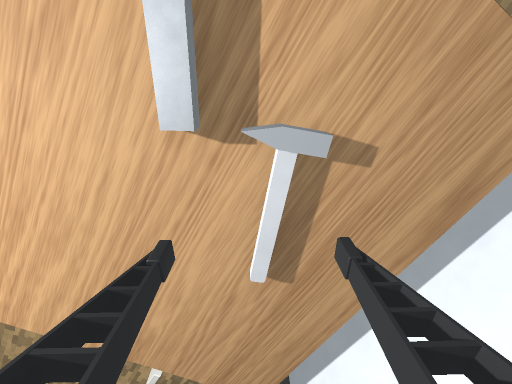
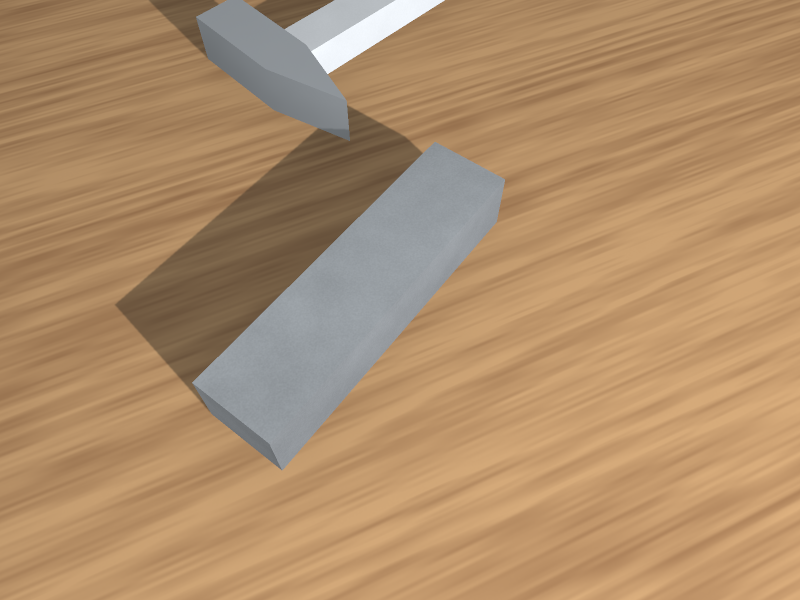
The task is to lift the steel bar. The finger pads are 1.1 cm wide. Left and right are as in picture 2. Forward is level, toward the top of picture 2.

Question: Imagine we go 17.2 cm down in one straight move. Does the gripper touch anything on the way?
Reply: Yes
